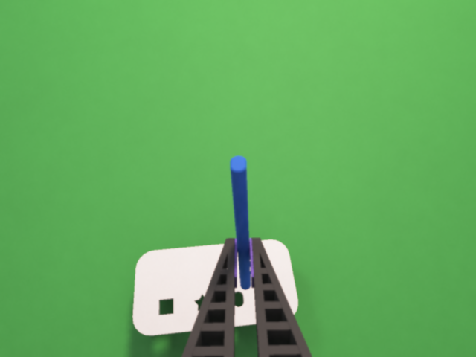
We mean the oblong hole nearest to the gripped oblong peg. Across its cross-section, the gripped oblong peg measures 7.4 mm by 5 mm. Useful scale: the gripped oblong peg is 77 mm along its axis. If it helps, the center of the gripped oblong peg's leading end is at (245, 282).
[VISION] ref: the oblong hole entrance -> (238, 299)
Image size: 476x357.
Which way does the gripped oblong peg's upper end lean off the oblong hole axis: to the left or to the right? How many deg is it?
left, 4°
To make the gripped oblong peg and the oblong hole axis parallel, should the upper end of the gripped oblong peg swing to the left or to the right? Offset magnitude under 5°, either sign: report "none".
none
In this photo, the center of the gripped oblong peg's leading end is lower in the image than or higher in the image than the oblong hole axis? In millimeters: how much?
higher, 3 mm
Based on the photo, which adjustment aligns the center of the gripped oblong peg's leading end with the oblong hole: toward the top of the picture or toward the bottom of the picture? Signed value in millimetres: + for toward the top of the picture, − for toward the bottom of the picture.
-3
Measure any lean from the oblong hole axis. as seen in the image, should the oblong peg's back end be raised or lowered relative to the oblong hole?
it should be lowered.
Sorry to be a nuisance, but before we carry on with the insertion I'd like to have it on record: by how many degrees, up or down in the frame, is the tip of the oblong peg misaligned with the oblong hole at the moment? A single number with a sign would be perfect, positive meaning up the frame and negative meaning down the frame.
-13°
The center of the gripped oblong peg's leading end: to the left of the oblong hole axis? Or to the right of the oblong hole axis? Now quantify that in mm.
right, 3 mm
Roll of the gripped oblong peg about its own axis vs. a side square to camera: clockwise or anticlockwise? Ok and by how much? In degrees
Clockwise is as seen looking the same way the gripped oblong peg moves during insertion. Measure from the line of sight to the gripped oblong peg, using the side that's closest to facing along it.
clockwise, 2°
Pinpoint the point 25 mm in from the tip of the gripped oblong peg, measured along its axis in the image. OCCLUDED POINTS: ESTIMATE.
(243, 254)
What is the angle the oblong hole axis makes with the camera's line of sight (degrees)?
11°
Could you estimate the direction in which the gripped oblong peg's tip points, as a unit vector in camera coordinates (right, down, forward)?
[0.05, 0.71, 0.71]
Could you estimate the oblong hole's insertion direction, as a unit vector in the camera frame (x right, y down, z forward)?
[-0.02, 0.53, 0.85]
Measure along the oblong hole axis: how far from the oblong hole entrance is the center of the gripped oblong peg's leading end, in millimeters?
Hard to tell when looking along the axis: roughly 17 to 37 mm. A side view would help.
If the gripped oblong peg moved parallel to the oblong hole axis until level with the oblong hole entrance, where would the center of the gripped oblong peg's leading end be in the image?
(243, 294)
